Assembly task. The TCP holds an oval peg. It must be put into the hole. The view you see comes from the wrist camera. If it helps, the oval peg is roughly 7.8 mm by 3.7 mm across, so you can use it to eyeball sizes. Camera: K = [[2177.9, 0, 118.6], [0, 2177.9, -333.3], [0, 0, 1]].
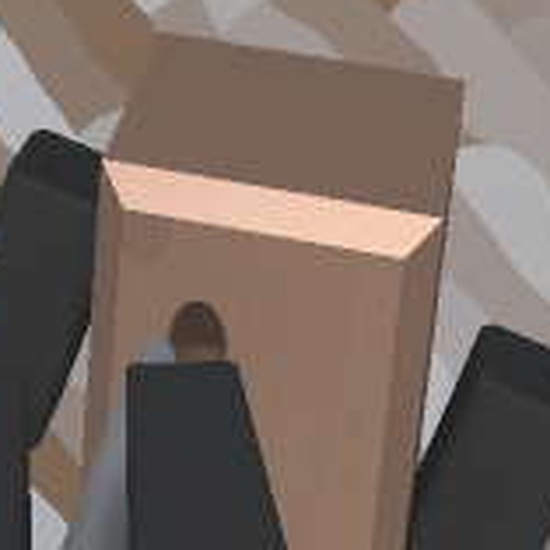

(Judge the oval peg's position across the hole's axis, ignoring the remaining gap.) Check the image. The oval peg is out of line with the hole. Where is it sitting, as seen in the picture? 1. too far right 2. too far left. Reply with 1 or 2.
2

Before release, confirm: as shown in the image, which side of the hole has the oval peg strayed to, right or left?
Left

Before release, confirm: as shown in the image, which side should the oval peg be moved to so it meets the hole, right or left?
Right

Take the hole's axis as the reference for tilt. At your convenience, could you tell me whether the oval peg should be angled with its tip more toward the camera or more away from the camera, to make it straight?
Toward

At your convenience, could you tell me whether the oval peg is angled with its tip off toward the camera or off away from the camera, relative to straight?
Away
